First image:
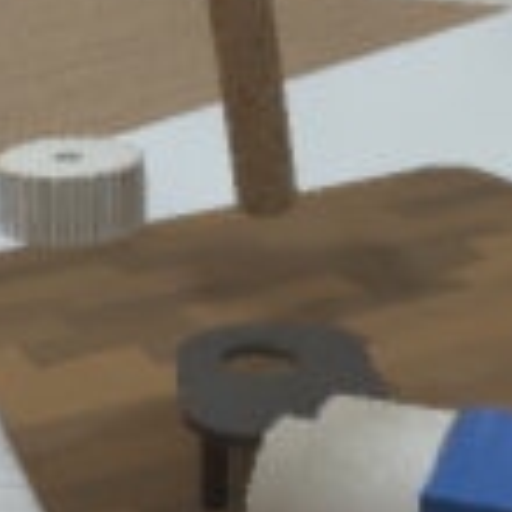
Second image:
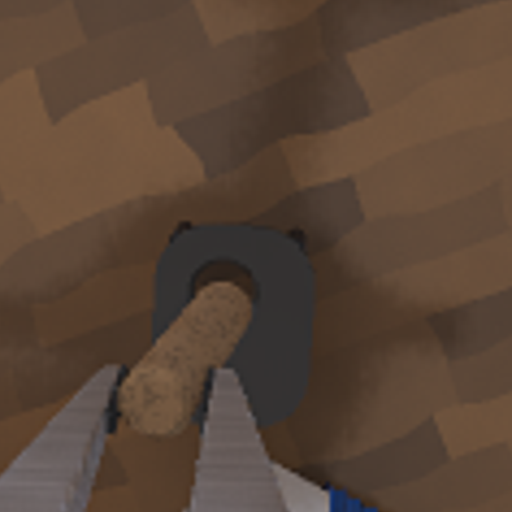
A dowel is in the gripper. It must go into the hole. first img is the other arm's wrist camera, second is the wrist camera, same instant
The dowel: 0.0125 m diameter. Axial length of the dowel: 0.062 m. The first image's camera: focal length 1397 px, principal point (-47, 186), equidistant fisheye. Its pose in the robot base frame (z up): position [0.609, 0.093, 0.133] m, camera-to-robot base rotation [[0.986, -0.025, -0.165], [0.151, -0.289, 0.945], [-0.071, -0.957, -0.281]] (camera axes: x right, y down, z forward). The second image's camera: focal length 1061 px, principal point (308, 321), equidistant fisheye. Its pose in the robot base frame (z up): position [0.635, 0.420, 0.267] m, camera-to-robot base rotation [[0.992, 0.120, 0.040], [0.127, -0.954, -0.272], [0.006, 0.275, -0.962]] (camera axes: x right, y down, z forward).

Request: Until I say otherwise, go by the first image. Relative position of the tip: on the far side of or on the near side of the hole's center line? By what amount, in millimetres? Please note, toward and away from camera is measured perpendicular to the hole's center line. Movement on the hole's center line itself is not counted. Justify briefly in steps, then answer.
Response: The first image: tip at (268, 208), hole at (260, 357)
The second image: tip at (224, 308), hole at (223, 293)
Let g be the gap along the axis, d the offset away from the first image's camera, and s the offset to the right in the first image
s ≈ 1.5 mm
In the first image it looks 29.4 mm out along the axis: 0.91 g + 0.4 d = 29.4
In the second image it looks 3.1 mm out along the axis: 0.26 g - 0.96 d - 0.1 s = 3.1
Solving: g = 30.2 mm, d = 4.8 mm
Final answer: 4.8 mm to the far side
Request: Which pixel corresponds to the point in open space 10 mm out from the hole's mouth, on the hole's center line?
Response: (260, 311)
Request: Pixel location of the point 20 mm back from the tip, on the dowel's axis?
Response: (255, 112)
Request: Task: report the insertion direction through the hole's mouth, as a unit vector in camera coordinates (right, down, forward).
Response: [0.07, 0.96, 0.28]
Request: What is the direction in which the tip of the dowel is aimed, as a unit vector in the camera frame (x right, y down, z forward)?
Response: [0.18, 0.95, 0.27]
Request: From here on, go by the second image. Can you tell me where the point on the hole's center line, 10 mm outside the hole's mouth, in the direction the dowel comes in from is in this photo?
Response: (220, 304)
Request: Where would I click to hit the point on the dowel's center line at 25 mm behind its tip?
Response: (200, 341)
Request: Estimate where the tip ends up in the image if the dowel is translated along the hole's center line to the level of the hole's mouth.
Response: (232, 275)
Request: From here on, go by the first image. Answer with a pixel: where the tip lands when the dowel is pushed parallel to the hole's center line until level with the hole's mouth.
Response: (267, 347)
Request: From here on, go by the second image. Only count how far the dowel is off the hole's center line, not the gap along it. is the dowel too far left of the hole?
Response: no
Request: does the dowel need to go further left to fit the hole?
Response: yes
